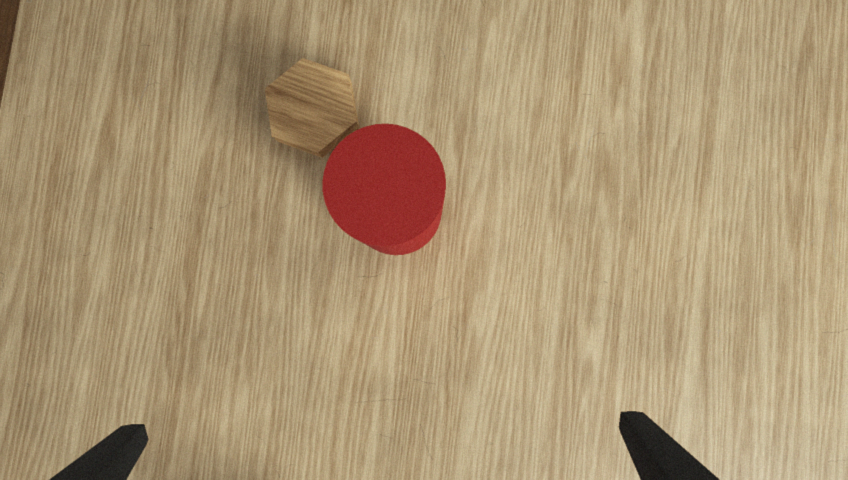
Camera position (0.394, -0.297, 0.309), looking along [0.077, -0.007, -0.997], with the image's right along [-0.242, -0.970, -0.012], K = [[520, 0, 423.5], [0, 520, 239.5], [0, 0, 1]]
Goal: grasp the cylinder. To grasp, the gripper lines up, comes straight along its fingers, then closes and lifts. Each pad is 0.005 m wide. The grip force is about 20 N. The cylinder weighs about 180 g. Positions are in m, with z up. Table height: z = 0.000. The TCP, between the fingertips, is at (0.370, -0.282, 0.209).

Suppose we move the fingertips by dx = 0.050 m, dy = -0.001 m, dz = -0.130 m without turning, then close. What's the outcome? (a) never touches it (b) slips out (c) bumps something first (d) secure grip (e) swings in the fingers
b

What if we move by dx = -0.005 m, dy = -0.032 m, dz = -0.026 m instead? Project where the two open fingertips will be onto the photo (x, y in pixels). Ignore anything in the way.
(341, 387) and (716, 377)

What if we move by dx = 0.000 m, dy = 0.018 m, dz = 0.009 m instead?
(17, 472) and (535, 459)
